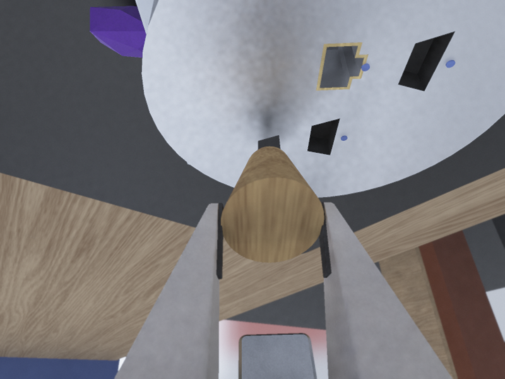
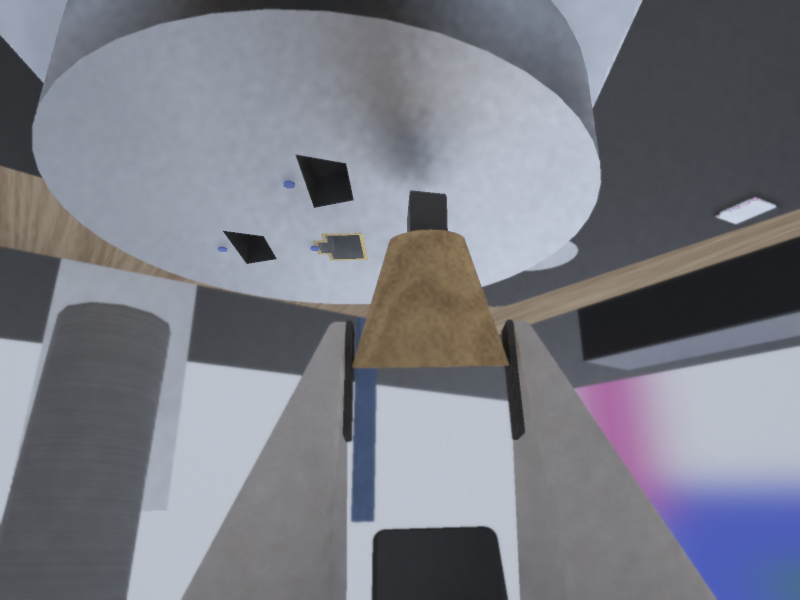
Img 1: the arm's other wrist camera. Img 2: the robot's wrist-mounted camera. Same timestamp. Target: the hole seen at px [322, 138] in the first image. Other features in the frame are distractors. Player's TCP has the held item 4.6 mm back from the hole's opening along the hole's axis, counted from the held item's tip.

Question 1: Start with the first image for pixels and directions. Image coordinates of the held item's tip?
x=267, y=154
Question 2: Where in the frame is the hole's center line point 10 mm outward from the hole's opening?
x=326, y=165
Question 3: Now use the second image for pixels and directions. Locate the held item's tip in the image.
x=425, y=203
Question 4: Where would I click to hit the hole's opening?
x=327, y=183
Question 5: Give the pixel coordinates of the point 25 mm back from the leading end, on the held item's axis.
x=429, y=352
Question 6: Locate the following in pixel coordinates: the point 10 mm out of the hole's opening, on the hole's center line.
x=325, y=235
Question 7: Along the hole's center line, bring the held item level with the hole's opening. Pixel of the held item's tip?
x=425, y=179
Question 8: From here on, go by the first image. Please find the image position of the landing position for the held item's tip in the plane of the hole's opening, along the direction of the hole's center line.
x=266, y=142
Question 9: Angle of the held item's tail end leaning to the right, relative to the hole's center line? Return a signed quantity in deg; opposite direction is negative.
1
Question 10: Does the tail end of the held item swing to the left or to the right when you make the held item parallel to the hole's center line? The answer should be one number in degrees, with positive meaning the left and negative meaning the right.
1
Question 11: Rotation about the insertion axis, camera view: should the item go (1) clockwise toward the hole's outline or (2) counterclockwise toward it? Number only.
2
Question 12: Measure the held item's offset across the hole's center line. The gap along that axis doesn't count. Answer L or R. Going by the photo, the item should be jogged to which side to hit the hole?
R
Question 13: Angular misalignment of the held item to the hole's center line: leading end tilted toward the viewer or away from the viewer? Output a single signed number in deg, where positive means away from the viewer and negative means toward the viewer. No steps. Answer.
12
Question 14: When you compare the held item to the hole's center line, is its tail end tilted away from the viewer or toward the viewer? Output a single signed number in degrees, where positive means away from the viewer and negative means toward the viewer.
-12
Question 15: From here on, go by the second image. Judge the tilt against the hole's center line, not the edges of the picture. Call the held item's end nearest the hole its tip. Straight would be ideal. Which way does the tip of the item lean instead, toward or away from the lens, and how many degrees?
Toward the lens, 12°
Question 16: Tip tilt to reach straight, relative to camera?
12° away from the camera.
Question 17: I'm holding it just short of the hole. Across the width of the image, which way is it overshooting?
To the right.
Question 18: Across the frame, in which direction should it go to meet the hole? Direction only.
left
